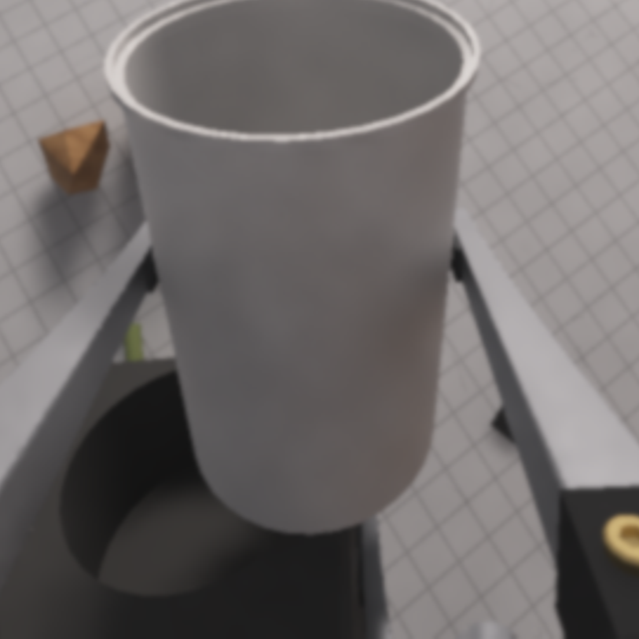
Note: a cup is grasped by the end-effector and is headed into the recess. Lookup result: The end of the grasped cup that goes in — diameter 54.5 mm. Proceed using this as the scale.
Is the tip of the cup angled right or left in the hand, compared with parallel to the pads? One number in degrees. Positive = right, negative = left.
0
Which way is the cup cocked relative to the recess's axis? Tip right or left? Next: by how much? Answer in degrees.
left, 3°
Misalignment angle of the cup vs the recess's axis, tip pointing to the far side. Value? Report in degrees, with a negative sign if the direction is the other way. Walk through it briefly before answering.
If it were straight, the cup would be seen about 41° from end-on
It's seen about 38° from end-on
Its tail end leans 41 - 38 = 3° to the near side, so its tip points to the far side
Final answer: 3
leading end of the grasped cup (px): (315, 413)
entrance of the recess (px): (193, 460)
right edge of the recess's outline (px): (315, 423)
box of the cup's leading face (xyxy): [194, 323, 434, 533]
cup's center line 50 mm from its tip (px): (306, 242)
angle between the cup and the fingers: 74°
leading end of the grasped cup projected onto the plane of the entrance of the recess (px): (320, 454)
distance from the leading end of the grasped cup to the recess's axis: 30.5 mm
